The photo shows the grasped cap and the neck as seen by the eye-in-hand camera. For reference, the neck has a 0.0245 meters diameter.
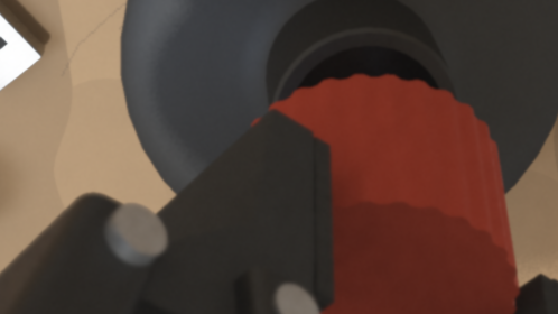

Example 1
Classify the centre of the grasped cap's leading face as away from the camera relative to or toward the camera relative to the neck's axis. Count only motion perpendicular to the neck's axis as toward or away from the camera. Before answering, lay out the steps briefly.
Leading end at (367,174), neck at (367,120)
Gap along the axis ≈ 12.2 mm
Pushed straight on, it lands at (356,133)
Its miss has a component of 9.6 px away from the camera
Scale that way ≈ 7.19 px/mm
Offset = 9.6 / 7.19 = 1.3 mm
Final answer: away

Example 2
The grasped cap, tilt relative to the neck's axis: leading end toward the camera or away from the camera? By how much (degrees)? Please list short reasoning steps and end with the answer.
Leading end at (367,174)
10 mm back along its center line: (370,237)
If it were straight, that would be at (377,213)
The difference has a component of 24.6 px away from the camera
At about 7.85 px/mm, that's 24.6 / 7.85 = 3.1 mm
Its tail end leans asin(3.1 / 10) = 18° that way, so its leading end points toward the camera
Final answer: toward, 18 deg

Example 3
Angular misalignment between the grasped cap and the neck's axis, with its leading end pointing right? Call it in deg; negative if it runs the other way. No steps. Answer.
+9
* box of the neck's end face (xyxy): [275, 33, 458, 202]
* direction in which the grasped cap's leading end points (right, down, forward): [-0.04, -0.72, 0.70]
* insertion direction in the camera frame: [-0.12, -0.43, 0.89]
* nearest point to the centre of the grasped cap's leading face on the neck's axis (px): (379,160)
